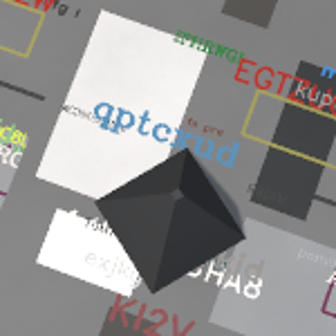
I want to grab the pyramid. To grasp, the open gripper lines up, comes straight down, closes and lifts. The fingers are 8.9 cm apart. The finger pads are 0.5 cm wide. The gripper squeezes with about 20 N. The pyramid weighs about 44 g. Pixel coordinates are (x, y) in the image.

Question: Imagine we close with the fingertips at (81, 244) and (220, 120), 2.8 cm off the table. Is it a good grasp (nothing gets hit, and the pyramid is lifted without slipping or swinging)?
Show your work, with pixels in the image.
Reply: Way in: clear.
The fingers overlap it by 0.1 cm from their tips.
They meet a corner or a slope.
That's too steep for friction to hold.
Answer: No.
